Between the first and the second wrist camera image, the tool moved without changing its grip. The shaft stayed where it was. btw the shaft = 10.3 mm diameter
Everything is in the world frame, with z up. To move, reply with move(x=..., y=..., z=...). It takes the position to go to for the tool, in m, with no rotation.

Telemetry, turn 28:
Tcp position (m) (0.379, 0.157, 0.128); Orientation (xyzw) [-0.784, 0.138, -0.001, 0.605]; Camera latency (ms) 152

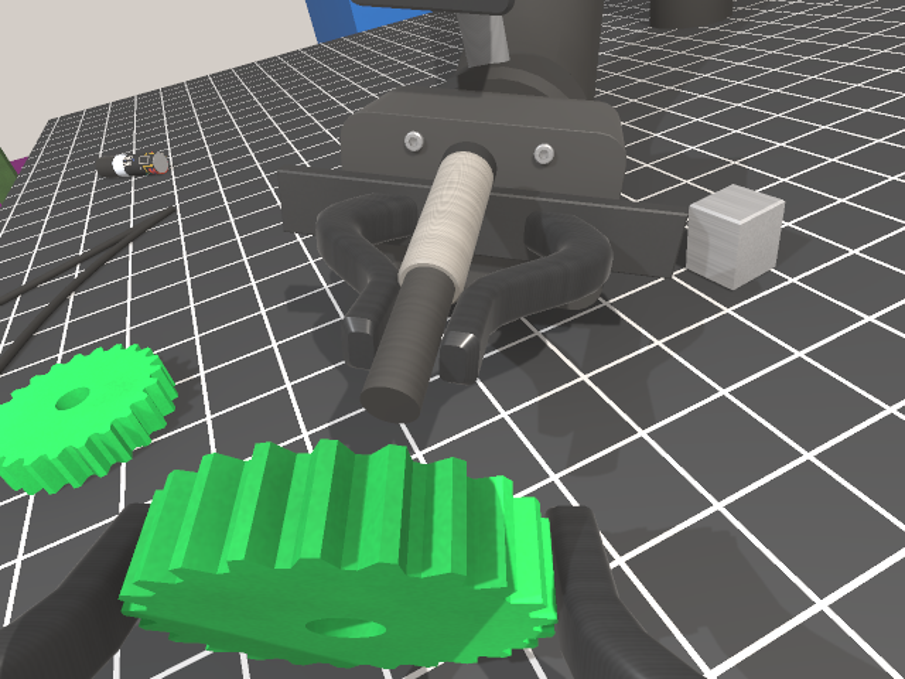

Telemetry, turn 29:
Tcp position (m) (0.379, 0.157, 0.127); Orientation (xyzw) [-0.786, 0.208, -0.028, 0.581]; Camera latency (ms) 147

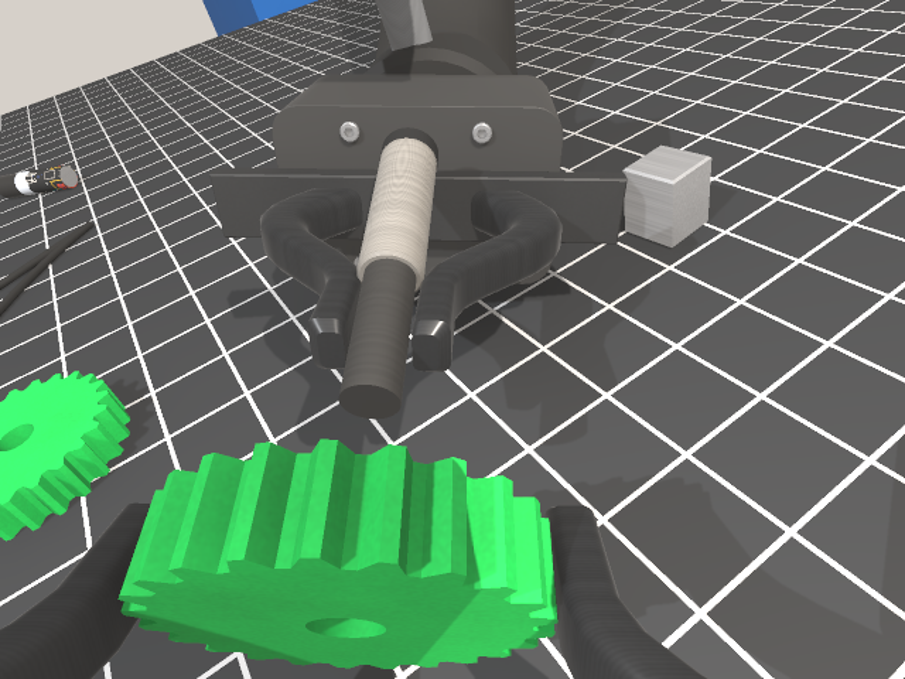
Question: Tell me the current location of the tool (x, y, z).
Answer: (0.379, 0.157, 0.127)

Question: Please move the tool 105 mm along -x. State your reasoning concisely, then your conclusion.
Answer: Now at (0.379, 0.157, 0.127)
Move by (-0.105, 0.000, 0.000)
x: 0.379 - 0.105 = 0.274
y: 0.157 + 0.000 = 0.157
z: 0.127 + 0.000 = 0.127
So: move(x=0.274, y=0.157, z=0.127)
